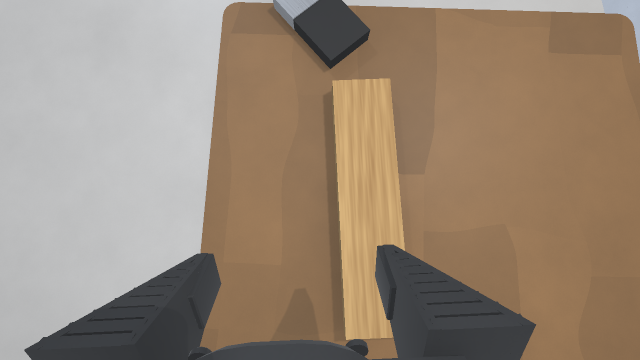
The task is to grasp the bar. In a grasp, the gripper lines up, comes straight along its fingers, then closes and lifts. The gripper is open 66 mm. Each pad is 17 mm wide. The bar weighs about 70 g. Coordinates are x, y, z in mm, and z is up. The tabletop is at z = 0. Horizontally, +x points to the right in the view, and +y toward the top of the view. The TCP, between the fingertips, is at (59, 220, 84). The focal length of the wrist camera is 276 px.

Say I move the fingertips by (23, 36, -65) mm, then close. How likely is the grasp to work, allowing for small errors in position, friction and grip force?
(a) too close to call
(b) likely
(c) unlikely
c

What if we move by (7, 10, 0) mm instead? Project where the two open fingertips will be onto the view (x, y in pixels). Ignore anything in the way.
(235, 244) and (391, 237)

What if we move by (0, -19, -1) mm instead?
(215, 317) and (376, 309)

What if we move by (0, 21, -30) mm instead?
(240, 219) and (363, 213)

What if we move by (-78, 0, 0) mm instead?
(29, 268) and (188, 261)
